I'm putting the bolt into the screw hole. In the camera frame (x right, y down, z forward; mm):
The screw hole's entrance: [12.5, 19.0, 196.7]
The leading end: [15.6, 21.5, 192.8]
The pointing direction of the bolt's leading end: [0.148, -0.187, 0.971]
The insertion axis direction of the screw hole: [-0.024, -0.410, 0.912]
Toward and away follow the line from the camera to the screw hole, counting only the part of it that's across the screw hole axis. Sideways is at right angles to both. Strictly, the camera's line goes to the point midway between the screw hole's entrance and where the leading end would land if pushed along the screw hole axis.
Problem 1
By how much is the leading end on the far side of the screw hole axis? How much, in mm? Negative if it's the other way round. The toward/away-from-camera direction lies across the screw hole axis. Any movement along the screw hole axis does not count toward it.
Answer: 1
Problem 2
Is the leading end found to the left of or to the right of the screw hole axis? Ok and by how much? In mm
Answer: right, 3 mm
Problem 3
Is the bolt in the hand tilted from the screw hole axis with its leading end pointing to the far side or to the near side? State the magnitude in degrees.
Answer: far side, 15°
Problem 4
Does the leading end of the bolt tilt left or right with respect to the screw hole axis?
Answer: right
